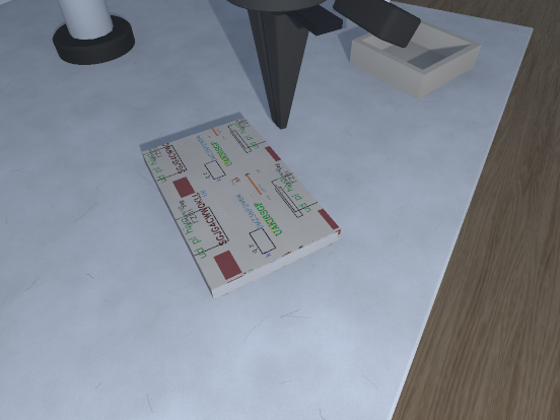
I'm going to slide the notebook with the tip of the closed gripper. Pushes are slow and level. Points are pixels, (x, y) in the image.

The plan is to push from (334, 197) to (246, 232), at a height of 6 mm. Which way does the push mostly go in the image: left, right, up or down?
left

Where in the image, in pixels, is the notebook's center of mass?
(232, 192)

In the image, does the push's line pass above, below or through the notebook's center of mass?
Below it

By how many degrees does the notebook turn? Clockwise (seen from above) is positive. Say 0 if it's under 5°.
28
